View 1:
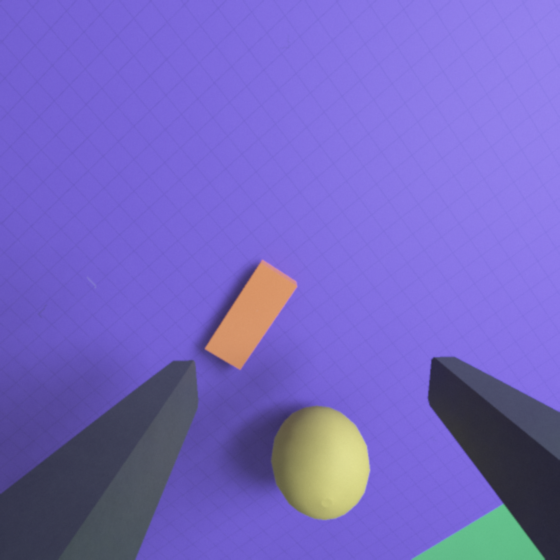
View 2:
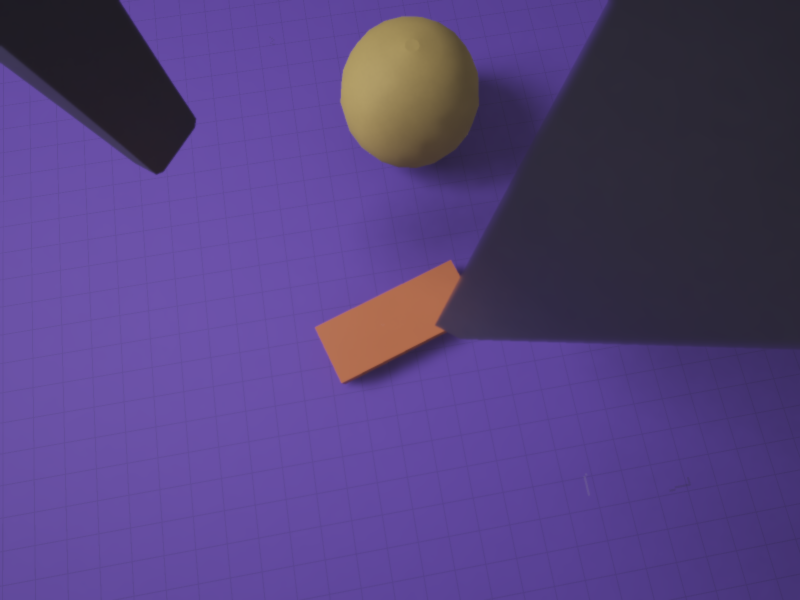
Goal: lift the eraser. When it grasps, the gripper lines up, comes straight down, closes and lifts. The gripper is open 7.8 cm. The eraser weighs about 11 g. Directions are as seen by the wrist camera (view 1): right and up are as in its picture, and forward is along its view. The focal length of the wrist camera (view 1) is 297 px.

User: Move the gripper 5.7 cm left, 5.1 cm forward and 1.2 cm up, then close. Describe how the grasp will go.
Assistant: The fingers miss it, and close on air.

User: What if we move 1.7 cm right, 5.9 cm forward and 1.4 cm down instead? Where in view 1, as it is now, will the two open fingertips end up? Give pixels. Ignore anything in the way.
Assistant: (258, 369) and (404, 367)

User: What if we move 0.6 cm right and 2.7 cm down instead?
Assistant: (215, 461) and (447, 459)
